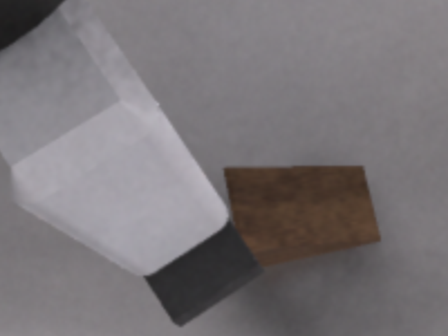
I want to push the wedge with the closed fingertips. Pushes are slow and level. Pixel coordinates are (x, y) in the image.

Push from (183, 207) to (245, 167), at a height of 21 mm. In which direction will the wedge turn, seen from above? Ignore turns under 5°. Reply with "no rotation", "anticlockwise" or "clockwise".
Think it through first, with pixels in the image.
In the image, it goes mostly right.
The center of mass is at (289, 214). Projected to the push's height, it's at (285, 202).
The push's line passes above the center of mass.
Pushing right, above the center of mass, turns it clockwise.
Answer: clockwise
